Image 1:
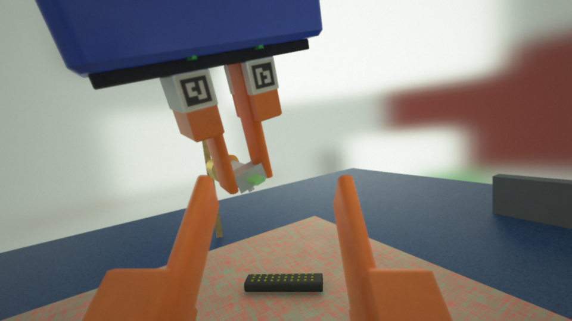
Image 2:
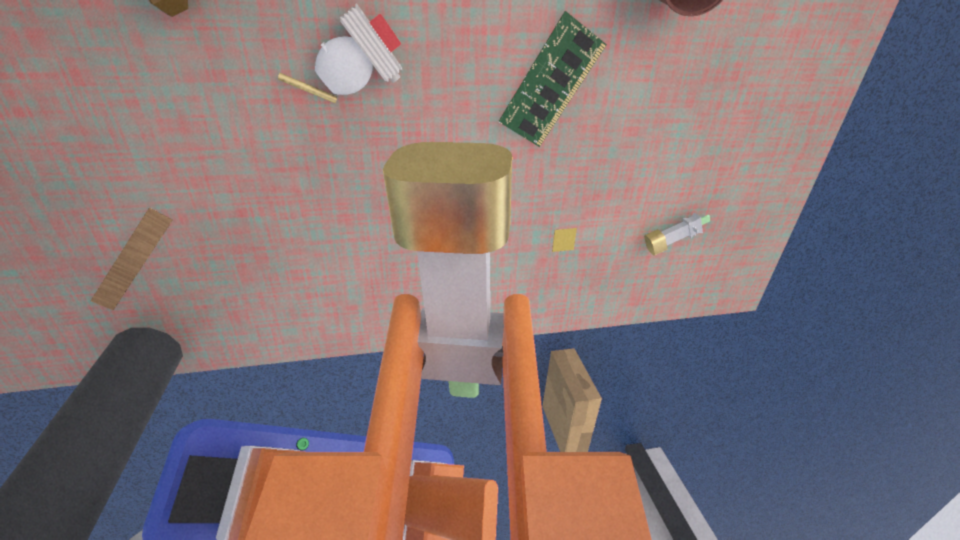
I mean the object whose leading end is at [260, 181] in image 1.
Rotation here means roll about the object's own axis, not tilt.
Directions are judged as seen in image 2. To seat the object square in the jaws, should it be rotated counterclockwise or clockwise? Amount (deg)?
7° counterclockwise

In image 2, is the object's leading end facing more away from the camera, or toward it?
Away

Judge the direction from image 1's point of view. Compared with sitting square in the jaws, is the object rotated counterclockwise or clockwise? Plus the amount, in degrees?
7° counterclockwise

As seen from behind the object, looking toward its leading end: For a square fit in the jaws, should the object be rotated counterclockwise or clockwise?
Counterclockwise
